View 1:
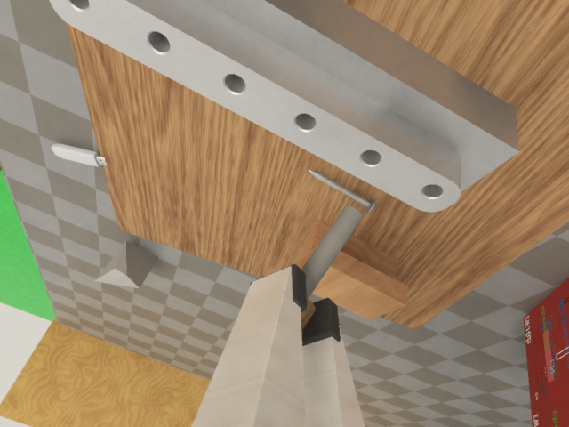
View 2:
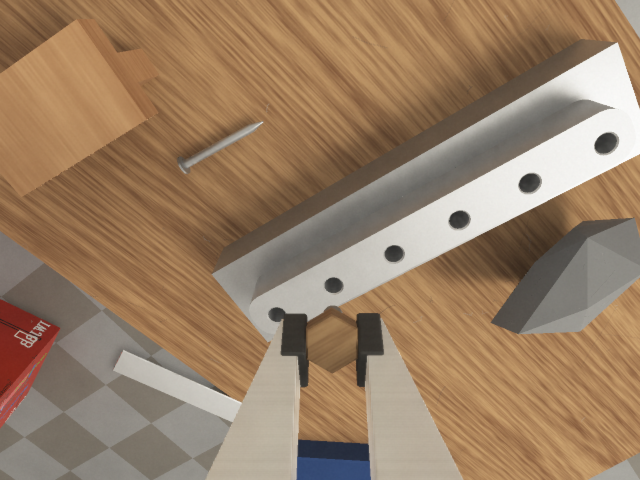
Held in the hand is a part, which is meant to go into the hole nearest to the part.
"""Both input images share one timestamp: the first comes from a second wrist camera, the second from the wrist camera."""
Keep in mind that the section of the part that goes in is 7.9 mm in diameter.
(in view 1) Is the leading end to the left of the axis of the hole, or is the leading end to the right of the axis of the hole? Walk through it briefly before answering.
Leading end at (353, 212), hole at (371, 158)
Gap along the axis ≈ 27.4 mm
Pushed straight in, it lands at (364, 161)
Its miss has a component of 6.2 px to the left
Scale that way ≈ 2.47 px/mm
Offset = 6.2 / 2.47 = 2.5 mm
=> Left

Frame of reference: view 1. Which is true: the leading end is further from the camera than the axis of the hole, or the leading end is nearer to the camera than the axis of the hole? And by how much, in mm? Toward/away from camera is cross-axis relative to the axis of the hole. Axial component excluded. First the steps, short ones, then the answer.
View 1: leading end at (353, 212), hole at (371, 158)
View 2: leading end at (332, 315), hole at (333, 286)
Let g be the gap along the axis, d the offset away from view 1's camera, and s the offset to the right in view 1
s ≈ -2.5 mm
In view 1 it looks 20.6 mm out along the axis: 0.7 g + 0.71 d + 0.01 s = 20.6
In view 2 it looks 11.4 mm out along the axis: 0.52 g - 0.48 d + 0.71 s = 11.4
Solving: g = 27.3 mm, d = 2.1 mm
=> Further, 2.1 mm

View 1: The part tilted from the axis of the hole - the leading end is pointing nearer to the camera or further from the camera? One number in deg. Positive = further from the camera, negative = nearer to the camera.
-15

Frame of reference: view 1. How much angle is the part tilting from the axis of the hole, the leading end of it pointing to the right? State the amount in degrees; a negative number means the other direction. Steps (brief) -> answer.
Leading end at (353, 212)
30 mm back along its center line: (309, 277)
If it were straight, that would be at (339, 281)
The difference has a component of 31.3 px to the left
At about 2.92 px/mm, that's 31.3 / 2.92 = 10.7 mm
Its tail end leans asin(10.7 / 30) = 21° that way, so its leading end points to the right
=> 21
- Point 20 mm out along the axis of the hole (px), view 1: (363, 195)
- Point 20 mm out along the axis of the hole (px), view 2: (333, 311)
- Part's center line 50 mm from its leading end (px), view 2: (331, 342)
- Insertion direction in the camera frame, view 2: [0.02, -0.43, 0.90]
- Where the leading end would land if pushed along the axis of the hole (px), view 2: (332, 279)

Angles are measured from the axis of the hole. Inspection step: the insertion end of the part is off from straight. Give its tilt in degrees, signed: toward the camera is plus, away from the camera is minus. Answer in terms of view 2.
-26°

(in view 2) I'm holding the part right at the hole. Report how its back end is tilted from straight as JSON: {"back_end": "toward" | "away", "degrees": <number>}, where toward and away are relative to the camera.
{"back_end": "toward", "degrees": 26}
